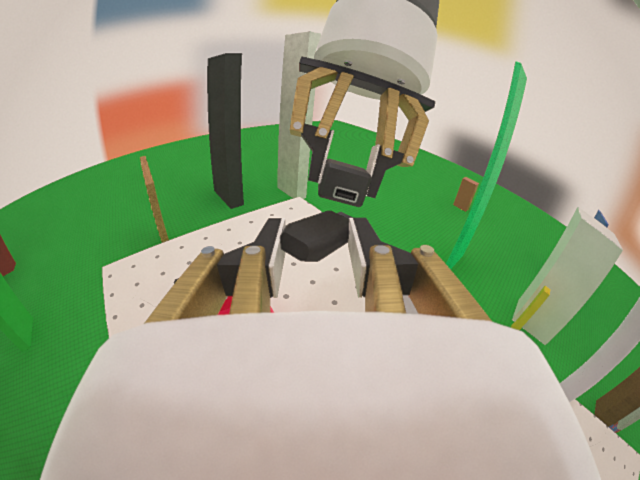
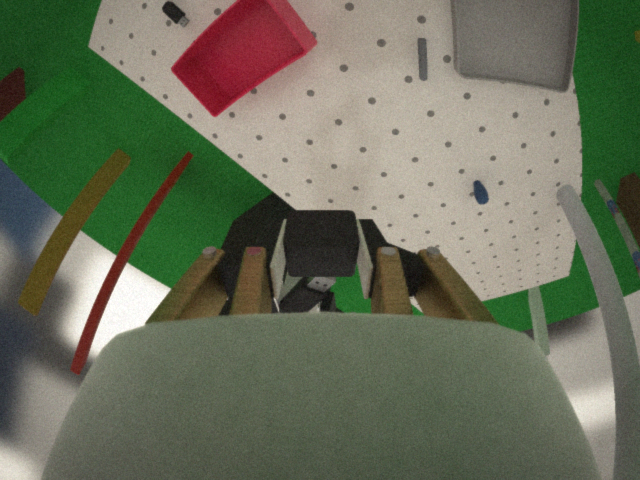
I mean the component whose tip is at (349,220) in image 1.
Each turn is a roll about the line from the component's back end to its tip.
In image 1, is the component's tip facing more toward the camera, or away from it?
away
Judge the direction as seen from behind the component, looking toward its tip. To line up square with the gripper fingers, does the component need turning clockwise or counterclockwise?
counterclockwise
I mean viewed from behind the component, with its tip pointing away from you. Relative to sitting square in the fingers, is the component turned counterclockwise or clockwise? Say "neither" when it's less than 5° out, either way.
clockwise
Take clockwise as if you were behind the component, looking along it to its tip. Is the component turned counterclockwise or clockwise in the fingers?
clockwise
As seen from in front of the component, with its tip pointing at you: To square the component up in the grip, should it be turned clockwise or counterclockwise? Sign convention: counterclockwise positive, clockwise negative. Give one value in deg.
-19
